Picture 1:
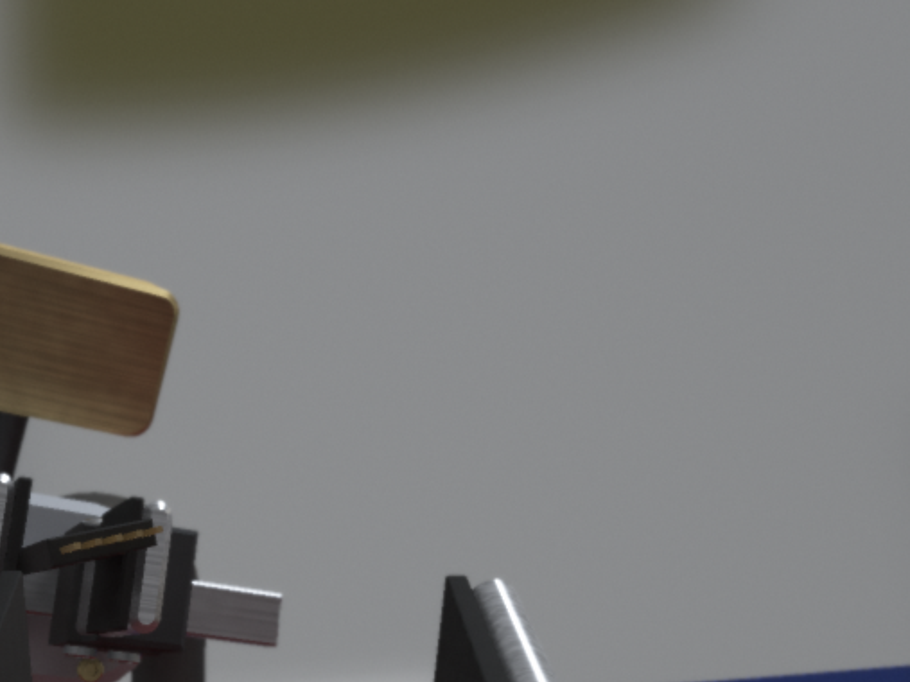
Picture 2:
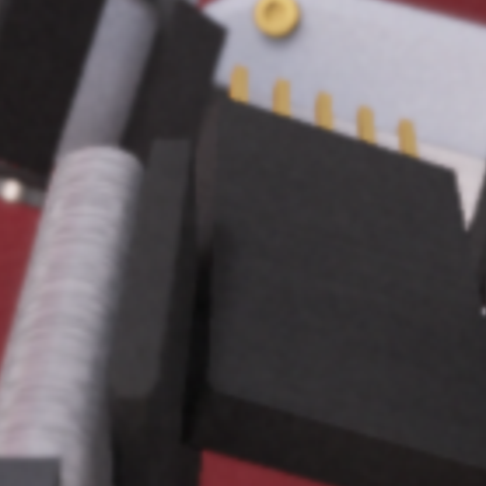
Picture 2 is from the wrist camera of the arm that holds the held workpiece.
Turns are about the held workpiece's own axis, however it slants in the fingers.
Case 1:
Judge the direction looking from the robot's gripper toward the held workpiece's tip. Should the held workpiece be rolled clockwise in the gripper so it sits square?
no

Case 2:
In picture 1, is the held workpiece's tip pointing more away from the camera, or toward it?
toward
